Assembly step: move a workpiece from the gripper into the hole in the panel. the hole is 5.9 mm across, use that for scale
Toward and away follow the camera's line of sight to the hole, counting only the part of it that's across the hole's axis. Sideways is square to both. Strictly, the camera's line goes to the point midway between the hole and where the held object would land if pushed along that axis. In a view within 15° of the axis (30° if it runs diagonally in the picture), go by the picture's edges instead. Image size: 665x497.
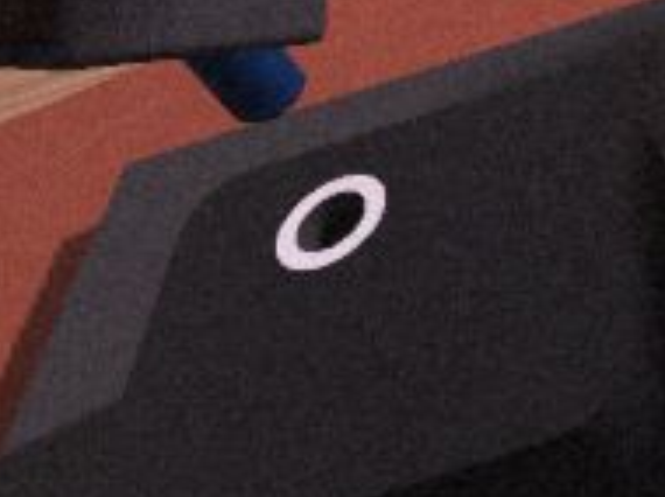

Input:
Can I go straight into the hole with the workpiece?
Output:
No. Shift the workpiece 3 mm left and 1 mm toward the camera. Then guide it straight in.

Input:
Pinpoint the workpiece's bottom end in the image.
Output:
(276, 102)

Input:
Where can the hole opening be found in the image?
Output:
(331, 221)

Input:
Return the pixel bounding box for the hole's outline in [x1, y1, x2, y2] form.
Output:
[295, 190, 366, 253]

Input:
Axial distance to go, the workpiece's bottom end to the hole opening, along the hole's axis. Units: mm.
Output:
12 mm

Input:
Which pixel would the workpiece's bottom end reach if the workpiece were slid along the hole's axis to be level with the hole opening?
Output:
(357, 193)

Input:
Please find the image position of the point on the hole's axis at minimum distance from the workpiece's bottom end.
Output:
(245, 131)
